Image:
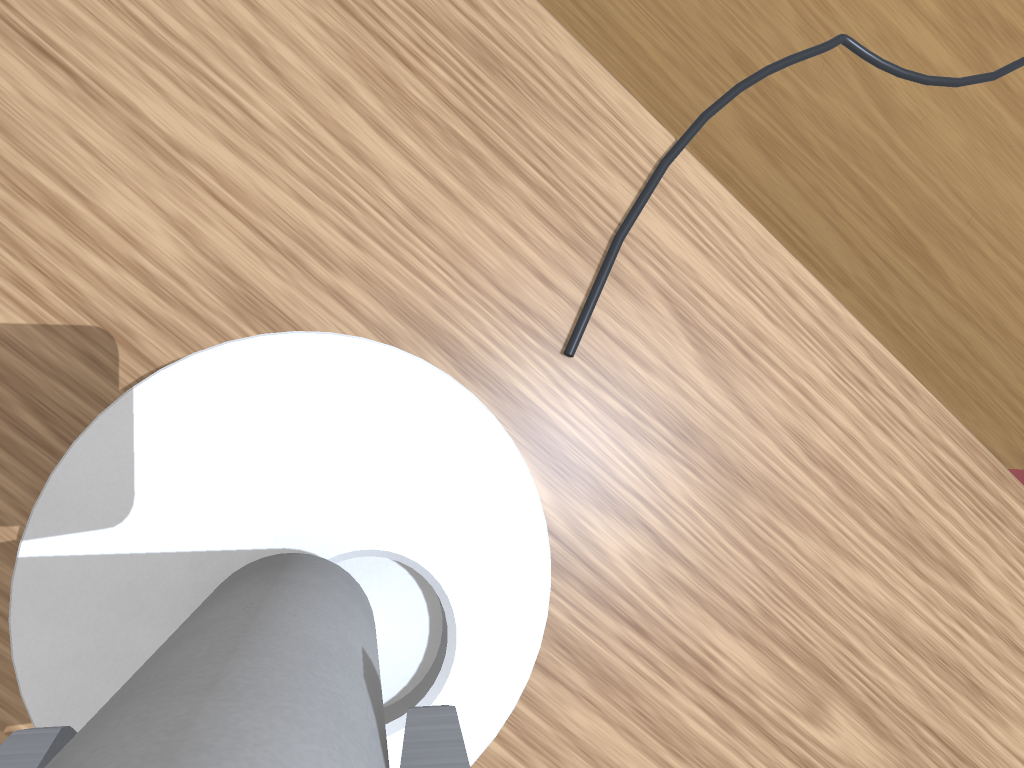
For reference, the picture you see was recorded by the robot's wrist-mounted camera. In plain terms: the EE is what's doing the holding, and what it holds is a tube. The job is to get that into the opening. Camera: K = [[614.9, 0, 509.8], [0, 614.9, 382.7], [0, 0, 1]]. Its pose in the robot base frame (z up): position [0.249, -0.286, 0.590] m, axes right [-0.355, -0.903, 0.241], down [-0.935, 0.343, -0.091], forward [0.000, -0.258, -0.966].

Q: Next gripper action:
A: Move the tube 17.7 mm to the right and 1.9 mm away from the viewer. Then push it straight in.
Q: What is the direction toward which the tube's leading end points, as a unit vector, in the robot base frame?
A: [0.00, 0.00, -1.00]
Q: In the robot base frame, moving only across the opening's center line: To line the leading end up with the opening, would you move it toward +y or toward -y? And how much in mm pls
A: -y, 14.7 mm
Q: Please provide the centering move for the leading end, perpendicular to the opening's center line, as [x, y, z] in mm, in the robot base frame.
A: [-10.1, -14.7, 0.0]
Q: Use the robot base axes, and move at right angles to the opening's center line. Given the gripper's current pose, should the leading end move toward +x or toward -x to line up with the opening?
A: -x
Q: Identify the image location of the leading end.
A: x=286, y=642
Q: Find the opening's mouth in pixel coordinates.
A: x=364, y=644
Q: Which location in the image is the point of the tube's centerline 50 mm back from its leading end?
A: x=248, y=748
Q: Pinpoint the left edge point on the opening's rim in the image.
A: x=275, y=640
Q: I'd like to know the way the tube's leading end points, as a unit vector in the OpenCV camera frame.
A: [-0.24, 0.09, 0.97]
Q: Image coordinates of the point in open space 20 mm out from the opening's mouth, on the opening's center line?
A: x=365, y=674
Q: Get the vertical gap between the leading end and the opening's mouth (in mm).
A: 6.8 mm
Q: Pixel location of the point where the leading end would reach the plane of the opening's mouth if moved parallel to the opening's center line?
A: x=289, y=632
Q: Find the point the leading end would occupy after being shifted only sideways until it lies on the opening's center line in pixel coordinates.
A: x=364, y=654
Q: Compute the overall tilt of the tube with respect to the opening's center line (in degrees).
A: 0°
